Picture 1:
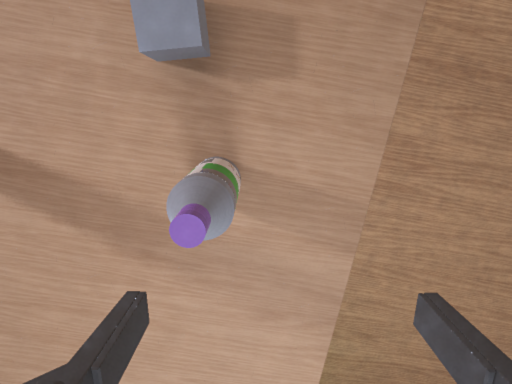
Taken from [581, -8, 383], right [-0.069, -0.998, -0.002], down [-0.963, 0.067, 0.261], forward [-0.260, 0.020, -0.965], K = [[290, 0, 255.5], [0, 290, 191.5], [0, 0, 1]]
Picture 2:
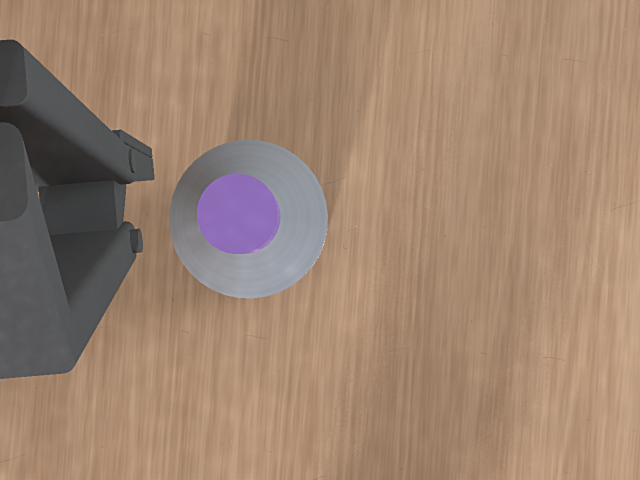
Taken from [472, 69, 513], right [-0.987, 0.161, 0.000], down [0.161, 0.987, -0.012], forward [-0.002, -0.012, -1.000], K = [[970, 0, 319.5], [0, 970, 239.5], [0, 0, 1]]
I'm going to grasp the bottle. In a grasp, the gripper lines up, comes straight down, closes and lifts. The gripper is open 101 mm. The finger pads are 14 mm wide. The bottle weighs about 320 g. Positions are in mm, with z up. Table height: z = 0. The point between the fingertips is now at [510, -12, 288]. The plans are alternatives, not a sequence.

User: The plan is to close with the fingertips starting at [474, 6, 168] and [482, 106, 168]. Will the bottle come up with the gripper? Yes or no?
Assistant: No

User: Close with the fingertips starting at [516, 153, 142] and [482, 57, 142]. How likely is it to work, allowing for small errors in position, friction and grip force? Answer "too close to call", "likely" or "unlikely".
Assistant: unlikely

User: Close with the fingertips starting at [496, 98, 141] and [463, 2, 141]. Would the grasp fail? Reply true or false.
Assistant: true

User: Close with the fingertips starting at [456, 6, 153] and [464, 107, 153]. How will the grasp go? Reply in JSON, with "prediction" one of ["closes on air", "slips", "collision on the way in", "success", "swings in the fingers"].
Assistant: {"prediction": "closes on air"}

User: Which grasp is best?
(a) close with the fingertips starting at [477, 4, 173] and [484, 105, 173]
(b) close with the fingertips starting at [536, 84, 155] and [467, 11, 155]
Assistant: (b)

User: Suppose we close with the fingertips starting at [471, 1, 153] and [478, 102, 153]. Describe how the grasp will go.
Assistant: The fingers miss it, and close on air.

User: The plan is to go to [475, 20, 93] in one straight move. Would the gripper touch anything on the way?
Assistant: Yes

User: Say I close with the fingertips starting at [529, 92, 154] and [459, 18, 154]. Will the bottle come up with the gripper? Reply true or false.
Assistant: true

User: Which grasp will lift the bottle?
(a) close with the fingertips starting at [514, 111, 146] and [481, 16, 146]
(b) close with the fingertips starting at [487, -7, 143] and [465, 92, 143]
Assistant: (a)
